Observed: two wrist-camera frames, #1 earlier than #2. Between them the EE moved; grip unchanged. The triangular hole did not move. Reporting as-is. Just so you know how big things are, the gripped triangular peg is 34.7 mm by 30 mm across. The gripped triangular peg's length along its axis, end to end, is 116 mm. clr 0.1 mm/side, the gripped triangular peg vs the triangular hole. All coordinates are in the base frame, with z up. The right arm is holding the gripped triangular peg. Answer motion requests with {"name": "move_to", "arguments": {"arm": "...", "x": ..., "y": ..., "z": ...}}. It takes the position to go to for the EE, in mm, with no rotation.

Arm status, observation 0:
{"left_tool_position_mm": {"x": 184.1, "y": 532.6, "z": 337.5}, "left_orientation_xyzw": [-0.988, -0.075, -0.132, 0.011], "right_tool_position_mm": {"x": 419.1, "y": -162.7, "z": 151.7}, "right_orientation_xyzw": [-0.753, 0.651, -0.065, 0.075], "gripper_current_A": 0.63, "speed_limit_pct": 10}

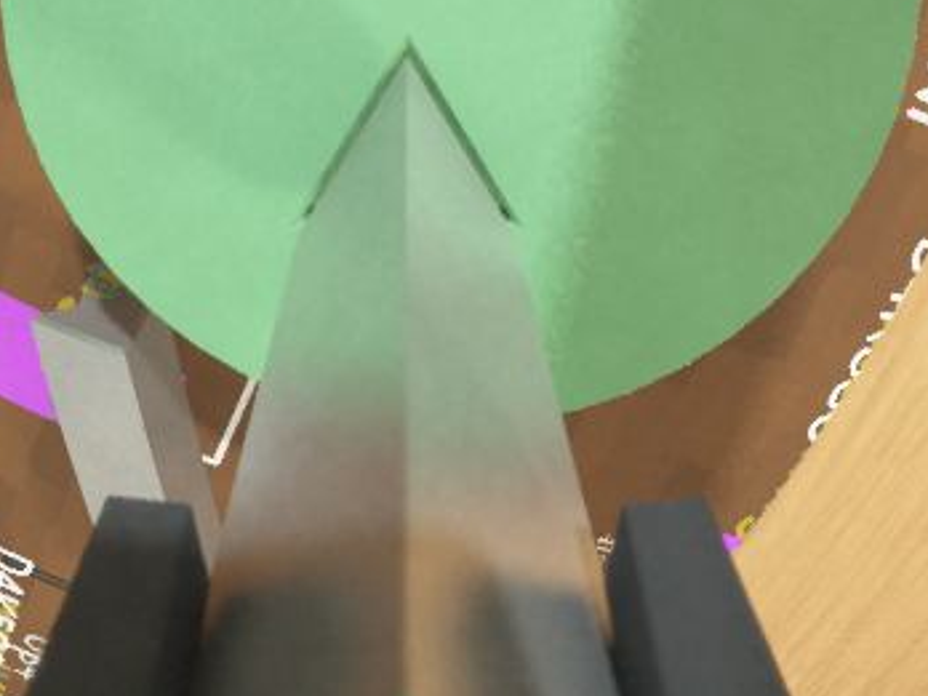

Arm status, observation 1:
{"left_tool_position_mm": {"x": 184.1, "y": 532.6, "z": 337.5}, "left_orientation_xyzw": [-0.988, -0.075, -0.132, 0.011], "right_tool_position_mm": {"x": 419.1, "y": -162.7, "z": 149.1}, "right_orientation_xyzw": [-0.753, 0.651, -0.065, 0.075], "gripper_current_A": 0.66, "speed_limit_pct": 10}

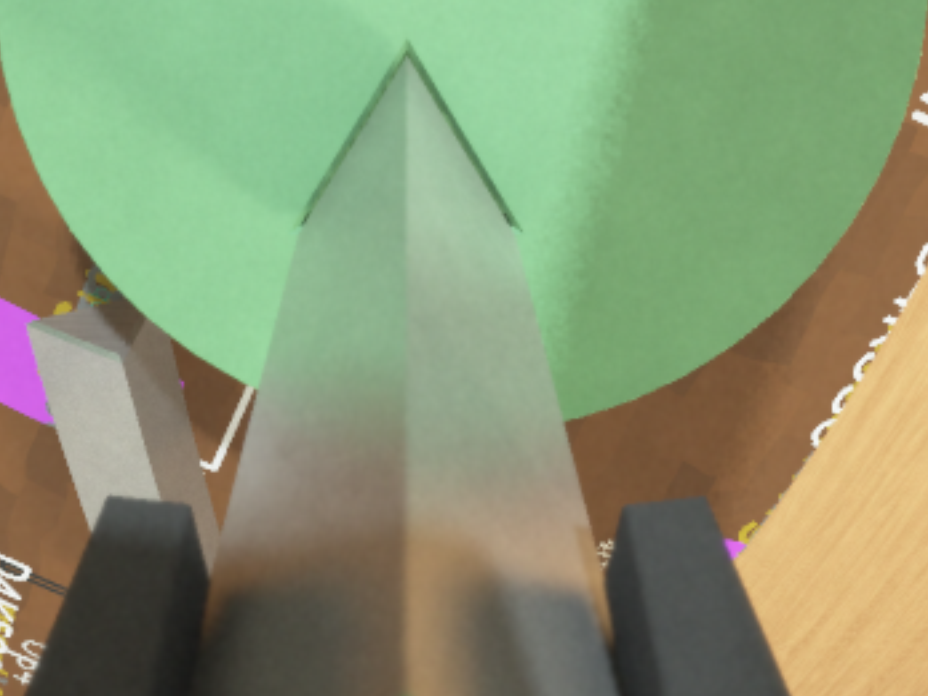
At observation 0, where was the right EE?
{"x": 419.1, "y": -162.7, "z": 151.7}
